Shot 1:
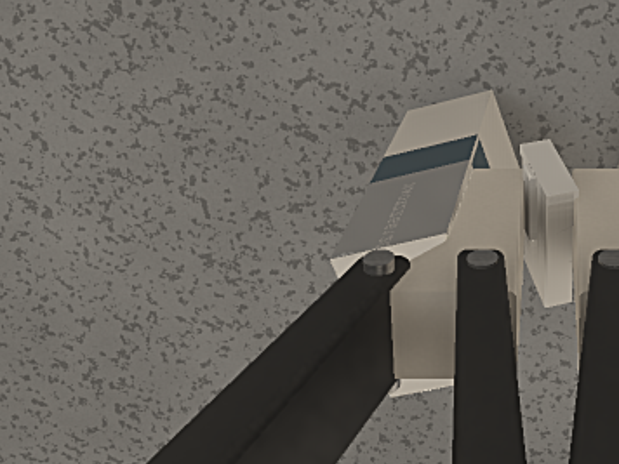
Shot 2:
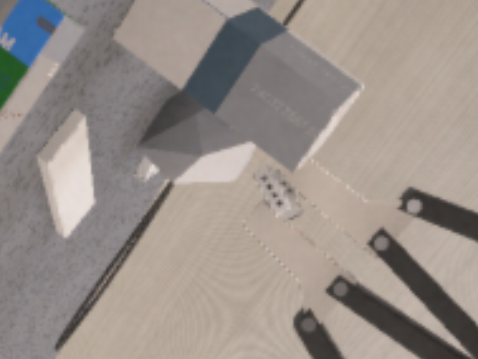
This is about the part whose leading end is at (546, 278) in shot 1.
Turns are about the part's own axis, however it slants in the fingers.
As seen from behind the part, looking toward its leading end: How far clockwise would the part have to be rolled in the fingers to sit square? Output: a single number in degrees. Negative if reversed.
+18
